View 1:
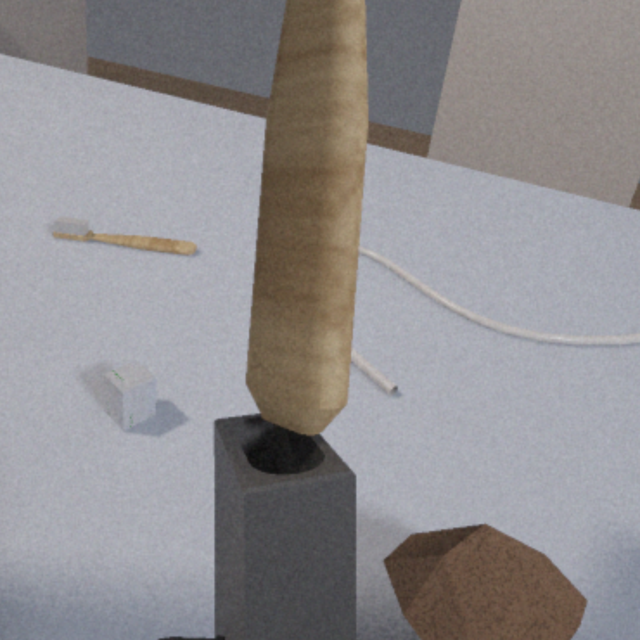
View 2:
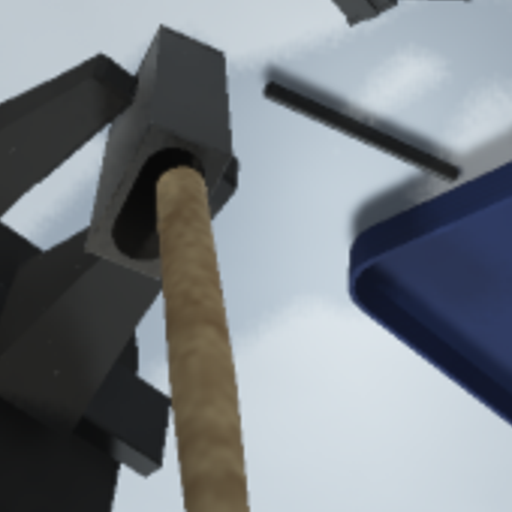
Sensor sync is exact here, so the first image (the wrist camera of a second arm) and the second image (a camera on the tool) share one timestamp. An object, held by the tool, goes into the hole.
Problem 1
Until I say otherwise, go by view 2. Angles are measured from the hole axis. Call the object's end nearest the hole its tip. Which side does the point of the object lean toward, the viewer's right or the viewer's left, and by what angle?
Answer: The viewer's left, 4°
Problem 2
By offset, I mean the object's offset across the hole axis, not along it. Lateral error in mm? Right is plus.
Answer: 3.2 mm
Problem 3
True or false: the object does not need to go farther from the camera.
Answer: False
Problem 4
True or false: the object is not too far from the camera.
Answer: True
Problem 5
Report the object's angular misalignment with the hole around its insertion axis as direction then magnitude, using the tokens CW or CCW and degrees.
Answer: CCW 31
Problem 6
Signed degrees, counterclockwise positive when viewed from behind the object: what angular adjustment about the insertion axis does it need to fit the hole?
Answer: -31
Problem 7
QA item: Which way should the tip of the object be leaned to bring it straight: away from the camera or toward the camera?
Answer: The tip should be leaned 2° away from the camera.
